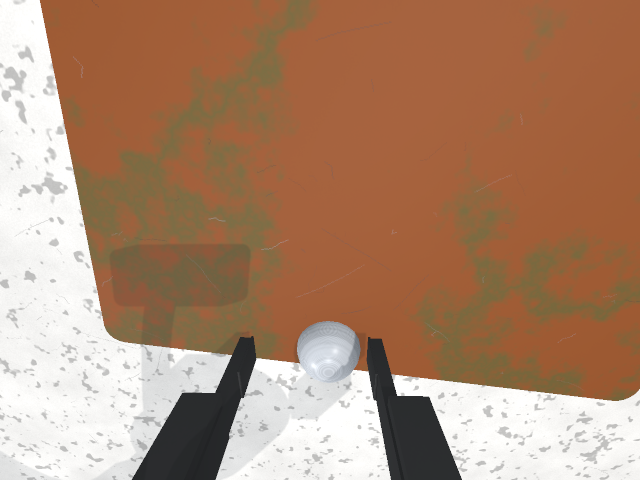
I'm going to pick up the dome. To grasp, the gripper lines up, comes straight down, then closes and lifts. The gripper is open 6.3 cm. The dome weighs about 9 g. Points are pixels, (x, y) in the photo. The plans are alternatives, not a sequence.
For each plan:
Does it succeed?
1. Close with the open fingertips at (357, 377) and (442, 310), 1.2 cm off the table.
No.
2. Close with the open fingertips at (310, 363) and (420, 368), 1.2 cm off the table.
No.
